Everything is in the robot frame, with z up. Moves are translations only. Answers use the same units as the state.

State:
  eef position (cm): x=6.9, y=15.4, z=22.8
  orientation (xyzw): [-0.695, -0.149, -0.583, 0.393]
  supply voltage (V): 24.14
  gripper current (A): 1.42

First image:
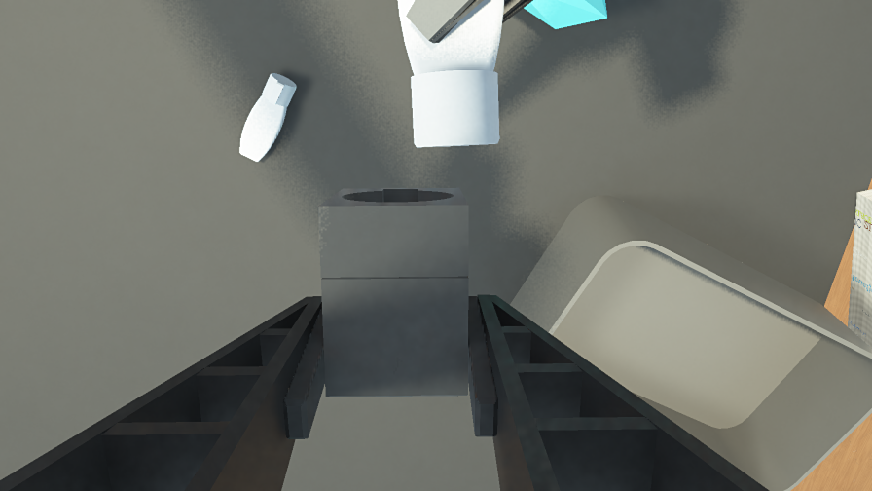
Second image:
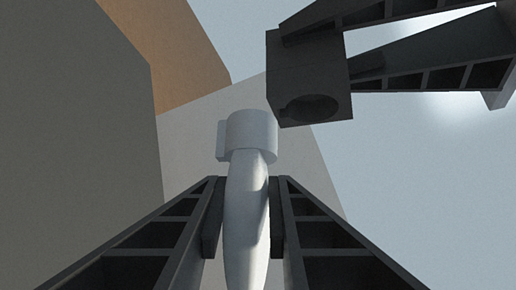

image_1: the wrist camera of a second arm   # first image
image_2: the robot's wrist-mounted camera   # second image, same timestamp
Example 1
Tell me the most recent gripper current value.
1.42 A
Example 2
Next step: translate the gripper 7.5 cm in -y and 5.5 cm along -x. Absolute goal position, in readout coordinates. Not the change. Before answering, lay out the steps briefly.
Now at x=6.9, y=15.4, z=22.8
Move by x=-5.5, y=-7.5, z=0.0
x: 6.9 - 5.5 = 1.4
y: 15.4 - 7.5 = 7.9
z: 22.8 + 0.0 = 22.8
So: x=1.4, y=7.9, z=22.8
